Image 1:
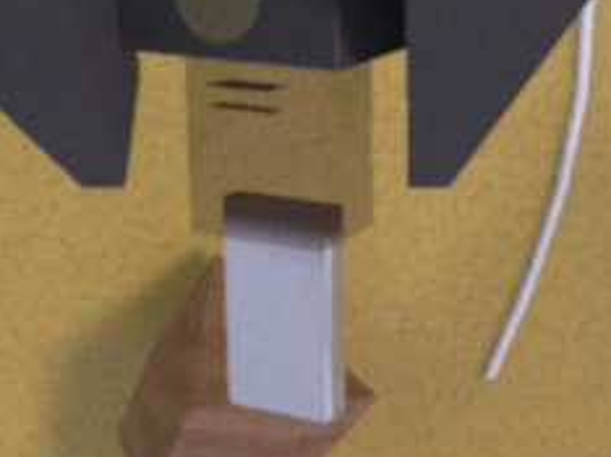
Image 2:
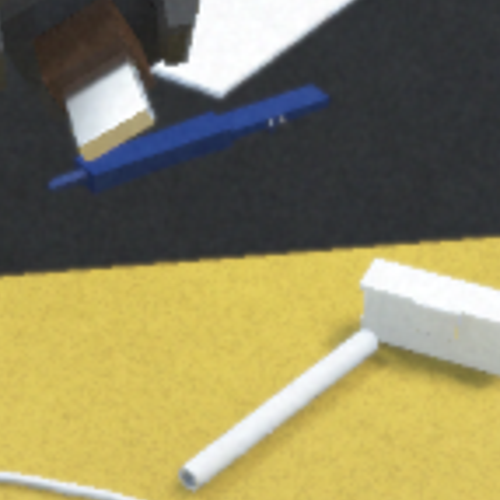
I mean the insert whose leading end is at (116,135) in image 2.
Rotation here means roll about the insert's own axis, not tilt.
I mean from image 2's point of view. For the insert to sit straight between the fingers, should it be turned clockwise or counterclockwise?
Clockwise

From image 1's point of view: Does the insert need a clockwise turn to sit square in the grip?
No

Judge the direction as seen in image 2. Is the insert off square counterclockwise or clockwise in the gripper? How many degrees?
Counterclockwise, 26.2°

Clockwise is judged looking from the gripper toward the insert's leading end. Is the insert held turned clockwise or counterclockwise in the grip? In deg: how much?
Clockwise, 26.2°
